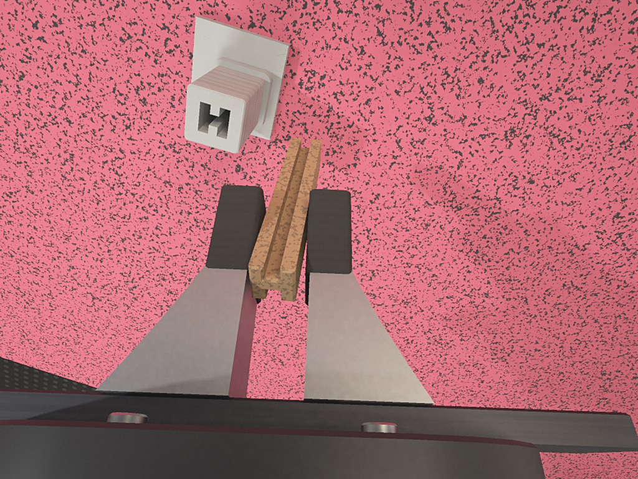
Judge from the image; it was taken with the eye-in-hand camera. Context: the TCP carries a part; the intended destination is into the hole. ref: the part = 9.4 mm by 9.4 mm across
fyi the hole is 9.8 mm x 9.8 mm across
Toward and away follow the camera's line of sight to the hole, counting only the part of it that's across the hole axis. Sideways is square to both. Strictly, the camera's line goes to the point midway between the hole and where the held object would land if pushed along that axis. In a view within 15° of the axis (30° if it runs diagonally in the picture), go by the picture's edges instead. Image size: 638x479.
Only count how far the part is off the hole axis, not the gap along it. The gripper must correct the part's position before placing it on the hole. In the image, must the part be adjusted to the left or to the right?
To the left
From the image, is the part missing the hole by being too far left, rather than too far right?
No
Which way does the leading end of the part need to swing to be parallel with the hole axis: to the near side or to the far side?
far side
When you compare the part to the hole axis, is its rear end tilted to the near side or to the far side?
far side
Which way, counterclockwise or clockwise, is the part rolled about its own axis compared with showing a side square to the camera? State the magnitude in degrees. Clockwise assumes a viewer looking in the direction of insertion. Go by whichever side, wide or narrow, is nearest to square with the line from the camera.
counterclockwise, 12°
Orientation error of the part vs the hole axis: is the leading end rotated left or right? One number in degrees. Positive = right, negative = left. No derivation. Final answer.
-2
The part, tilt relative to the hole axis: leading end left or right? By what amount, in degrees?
left, 2°
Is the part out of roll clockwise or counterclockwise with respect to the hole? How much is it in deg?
counterclockwise, 13°
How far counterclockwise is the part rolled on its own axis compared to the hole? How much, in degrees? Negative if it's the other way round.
+13
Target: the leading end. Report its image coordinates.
(306, 151)
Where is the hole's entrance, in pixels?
(213, 120)
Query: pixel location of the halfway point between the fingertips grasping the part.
(287, 211)
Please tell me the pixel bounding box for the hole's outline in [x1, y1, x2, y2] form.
[197, 102, 230, 138]
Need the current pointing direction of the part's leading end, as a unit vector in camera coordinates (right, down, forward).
[0.09, -0.64, 0.77]
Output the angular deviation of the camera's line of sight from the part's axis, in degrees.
27°
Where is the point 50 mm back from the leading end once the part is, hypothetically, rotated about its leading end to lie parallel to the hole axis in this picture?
(281, 239)
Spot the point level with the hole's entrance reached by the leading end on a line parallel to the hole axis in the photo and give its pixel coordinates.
(307, 148)
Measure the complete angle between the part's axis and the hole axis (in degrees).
5°
